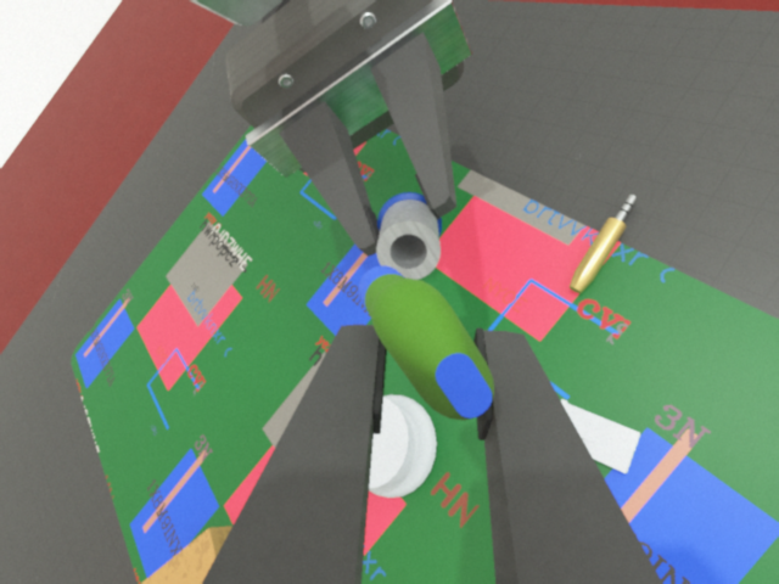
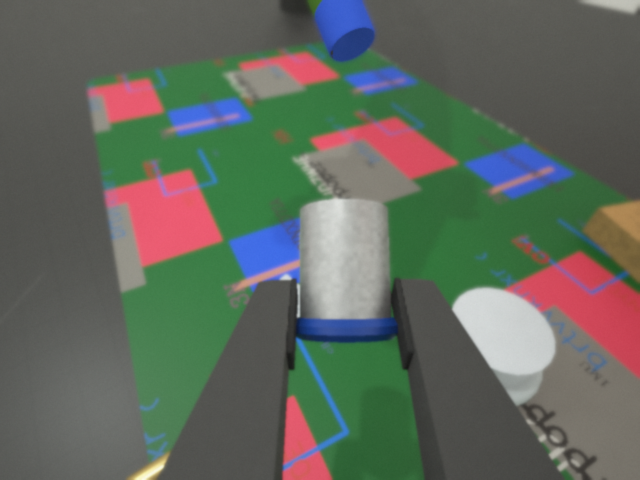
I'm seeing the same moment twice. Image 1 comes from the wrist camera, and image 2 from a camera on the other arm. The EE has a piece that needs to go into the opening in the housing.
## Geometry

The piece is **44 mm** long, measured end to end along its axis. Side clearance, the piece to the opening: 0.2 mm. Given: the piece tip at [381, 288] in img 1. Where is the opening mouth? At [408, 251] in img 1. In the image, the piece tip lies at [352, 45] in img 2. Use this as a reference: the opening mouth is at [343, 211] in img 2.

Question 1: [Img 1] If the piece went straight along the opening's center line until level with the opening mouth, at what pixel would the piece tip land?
[389, 235]
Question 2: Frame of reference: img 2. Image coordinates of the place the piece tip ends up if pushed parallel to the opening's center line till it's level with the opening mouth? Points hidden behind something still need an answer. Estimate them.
[356, 201]
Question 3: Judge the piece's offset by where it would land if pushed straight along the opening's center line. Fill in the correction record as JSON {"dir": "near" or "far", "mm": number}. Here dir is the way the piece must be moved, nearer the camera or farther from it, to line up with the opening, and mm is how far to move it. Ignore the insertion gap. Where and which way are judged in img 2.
{"dir": "far", "mm": 6.4}
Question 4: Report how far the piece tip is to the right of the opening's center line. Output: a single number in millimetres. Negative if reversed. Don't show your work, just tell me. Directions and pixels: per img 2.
2.4
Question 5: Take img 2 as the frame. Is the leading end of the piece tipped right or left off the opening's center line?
Right
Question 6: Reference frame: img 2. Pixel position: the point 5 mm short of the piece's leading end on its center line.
[343, 23]
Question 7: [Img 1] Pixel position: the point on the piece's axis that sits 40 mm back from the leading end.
[450, 369]
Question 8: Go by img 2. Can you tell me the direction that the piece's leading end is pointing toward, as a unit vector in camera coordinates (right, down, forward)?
[0.35, 0.93, -0.12]
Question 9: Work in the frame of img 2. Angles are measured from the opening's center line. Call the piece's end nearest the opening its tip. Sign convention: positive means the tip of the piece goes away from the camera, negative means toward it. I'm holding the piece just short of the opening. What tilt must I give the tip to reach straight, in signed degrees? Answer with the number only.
-4
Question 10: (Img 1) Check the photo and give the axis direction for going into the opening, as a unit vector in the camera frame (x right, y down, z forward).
[0.05, -0.46, 0.89]
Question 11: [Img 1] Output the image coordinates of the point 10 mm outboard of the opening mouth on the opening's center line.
[407, 267]
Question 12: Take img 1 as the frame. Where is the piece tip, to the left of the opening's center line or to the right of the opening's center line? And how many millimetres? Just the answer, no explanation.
Left, 5.4 mm
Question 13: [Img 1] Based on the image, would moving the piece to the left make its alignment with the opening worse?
Yes
